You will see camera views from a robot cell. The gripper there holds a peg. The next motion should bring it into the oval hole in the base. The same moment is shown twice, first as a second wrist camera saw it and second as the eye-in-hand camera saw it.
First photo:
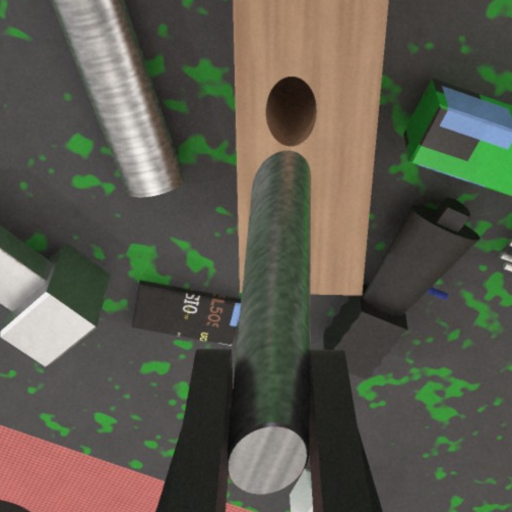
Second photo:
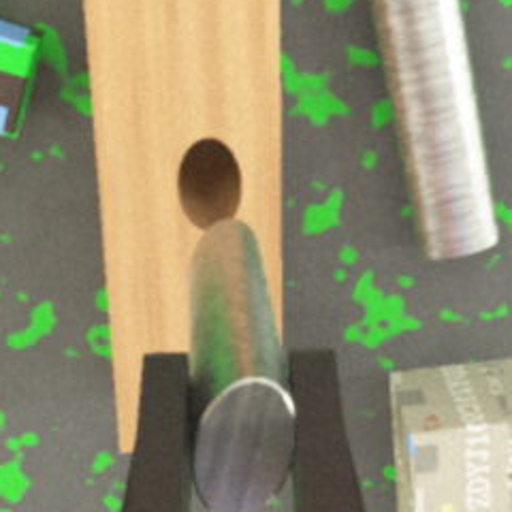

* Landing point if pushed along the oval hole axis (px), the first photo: (283, 103)
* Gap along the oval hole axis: 34.0 mm
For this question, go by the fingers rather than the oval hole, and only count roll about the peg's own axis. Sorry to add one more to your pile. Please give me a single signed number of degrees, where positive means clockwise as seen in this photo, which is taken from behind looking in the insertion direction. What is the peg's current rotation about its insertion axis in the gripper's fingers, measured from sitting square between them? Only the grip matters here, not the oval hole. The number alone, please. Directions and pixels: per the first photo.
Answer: 14
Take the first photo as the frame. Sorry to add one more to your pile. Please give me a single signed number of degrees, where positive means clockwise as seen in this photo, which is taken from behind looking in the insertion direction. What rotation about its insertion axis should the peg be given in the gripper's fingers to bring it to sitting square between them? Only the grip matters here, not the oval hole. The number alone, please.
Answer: -14
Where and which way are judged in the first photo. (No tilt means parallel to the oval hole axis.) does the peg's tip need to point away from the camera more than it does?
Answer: yes
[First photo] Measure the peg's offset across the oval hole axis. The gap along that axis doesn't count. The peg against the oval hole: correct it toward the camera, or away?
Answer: away
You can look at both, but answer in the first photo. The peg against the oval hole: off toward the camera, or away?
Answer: toward the camera
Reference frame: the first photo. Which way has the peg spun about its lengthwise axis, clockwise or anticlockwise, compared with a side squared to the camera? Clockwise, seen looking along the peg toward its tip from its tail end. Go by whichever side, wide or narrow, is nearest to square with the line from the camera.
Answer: Clockwise
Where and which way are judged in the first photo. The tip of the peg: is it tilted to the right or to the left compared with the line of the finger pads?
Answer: Right
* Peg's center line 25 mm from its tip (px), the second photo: (230, 328)
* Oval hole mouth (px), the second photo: (209, 185)
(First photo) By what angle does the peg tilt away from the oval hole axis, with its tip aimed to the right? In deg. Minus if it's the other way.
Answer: 1
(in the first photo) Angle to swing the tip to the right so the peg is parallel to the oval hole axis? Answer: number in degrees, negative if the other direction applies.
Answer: -1
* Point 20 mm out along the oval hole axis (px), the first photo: (290, 157)
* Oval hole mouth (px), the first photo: (291, 112)
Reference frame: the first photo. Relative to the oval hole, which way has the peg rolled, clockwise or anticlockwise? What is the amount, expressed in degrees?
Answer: 14° clockwise
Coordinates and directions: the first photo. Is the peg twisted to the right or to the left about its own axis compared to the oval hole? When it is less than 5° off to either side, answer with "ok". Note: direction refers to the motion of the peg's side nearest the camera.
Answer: Right
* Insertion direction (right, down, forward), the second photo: [-0.03, -0.47, 0.88]
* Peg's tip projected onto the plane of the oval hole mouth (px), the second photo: (219, 197)
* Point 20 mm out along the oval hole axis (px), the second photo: (211, 225)
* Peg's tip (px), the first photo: (281, 185)
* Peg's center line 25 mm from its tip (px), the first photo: (276, 274)
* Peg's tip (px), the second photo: (224, 270)
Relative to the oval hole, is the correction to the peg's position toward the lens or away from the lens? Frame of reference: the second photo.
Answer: Toward the lens
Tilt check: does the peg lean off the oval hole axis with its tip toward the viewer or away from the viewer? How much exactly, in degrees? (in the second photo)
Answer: 5° away
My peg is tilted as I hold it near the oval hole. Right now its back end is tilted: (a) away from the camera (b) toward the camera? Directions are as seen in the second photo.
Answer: b
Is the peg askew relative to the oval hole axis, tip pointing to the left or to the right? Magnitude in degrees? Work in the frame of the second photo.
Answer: 1° left
